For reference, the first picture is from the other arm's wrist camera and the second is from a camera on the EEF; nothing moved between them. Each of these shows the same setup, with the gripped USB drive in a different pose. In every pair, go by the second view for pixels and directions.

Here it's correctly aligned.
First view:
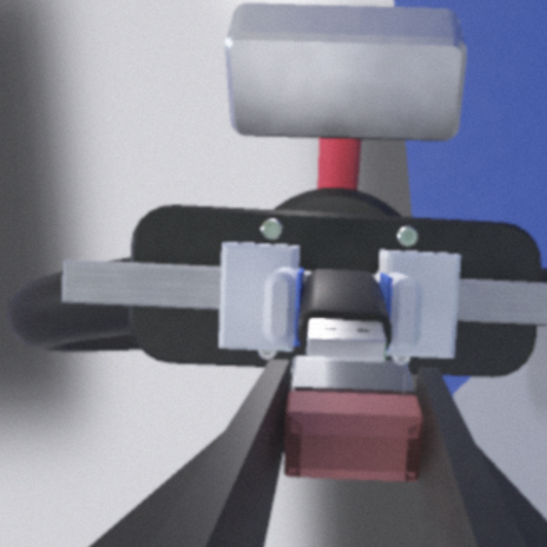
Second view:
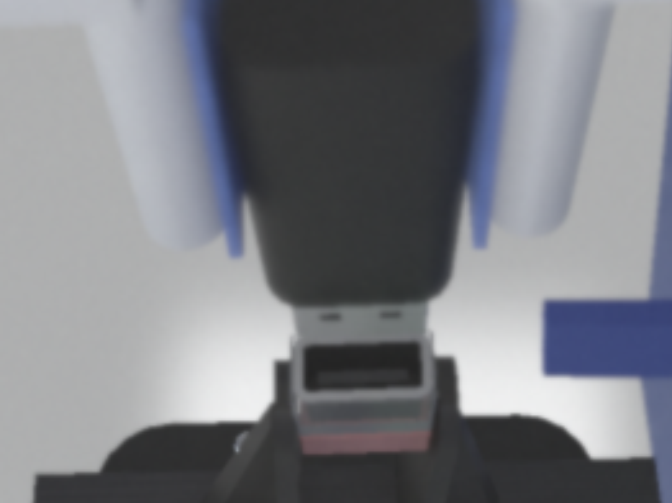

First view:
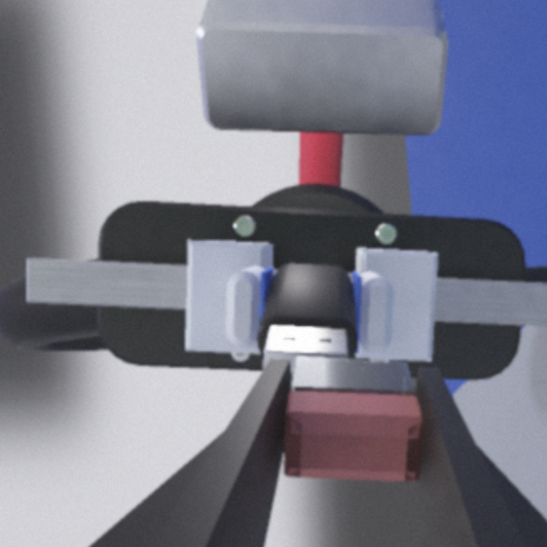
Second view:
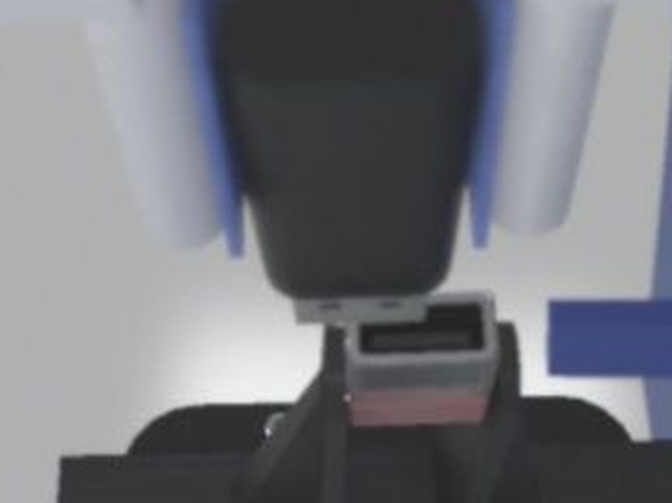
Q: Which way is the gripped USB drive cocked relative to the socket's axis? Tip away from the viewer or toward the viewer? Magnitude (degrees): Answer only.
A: 3° away
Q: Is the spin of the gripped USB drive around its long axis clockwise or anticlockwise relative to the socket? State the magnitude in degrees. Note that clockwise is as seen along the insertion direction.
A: 0°
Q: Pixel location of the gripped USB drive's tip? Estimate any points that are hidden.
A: [359, 300]
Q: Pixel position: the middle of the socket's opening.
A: [421, 328]
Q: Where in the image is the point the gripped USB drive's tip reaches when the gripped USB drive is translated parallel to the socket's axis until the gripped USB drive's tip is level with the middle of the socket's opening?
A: [360, 330]
